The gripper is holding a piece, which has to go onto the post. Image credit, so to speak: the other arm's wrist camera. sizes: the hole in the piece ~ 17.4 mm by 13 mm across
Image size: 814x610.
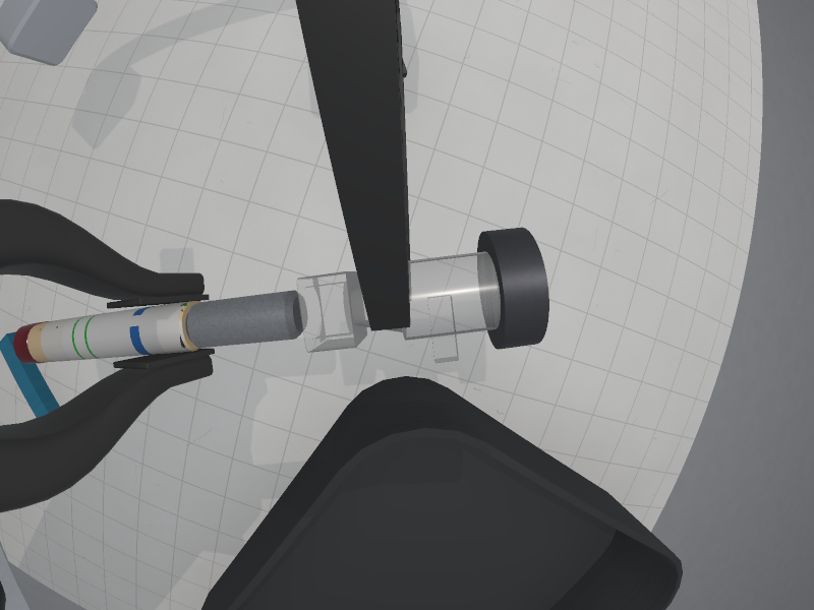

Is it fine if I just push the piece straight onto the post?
No. Roll the piece 5 deg counterclockwise, as seen from its tail end. Then slide it straight on.
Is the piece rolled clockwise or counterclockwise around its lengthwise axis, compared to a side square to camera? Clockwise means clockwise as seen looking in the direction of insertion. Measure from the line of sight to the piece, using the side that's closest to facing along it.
Counterclockwise
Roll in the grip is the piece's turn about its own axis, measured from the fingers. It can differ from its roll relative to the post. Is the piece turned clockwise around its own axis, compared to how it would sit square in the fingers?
Yes
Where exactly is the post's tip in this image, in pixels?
(300, 313)
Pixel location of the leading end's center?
(312, 312)
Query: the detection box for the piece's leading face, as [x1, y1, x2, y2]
[295, 277, 326, 353]
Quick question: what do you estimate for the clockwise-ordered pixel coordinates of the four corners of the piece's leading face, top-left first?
(295, 278), (318, 277), (326, 339), (305, 353)
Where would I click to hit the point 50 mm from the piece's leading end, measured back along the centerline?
(512, 287)
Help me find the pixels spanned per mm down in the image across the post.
4.0
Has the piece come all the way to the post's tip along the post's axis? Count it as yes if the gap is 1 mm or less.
No
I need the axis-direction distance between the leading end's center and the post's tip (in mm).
3.0 mm
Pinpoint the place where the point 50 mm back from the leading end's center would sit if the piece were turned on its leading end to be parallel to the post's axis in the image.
(512, 290)
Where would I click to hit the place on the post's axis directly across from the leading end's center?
(312, 312)
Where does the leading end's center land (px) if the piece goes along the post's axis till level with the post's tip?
(300, 313)
